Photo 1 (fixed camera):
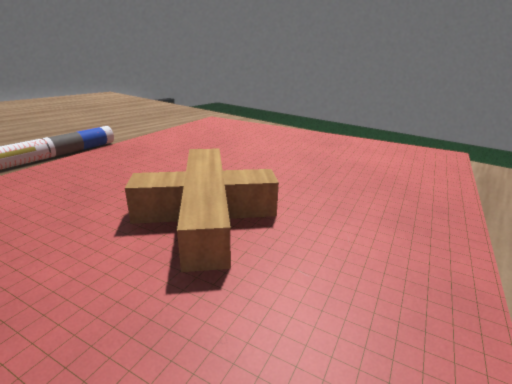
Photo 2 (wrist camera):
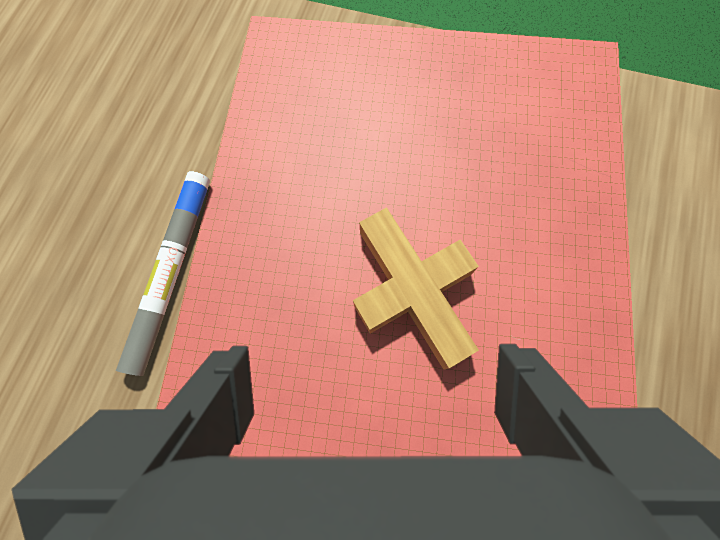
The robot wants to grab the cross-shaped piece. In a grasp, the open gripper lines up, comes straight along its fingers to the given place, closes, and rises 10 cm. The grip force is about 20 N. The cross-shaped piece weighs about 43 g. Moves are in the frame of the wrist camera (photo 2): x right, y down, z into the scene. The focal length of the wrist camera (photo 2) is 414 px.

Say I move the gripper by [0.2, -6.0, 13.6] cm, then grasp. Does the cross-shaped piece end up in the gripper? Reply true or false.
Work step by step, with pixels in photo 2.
Open fingertips: [311, 228] and [427, 226]
Their height above the table: 3.0 cm
Way in: clear.
Between the pads: nothing. They close 0.5 cm short of it.
Answer: false
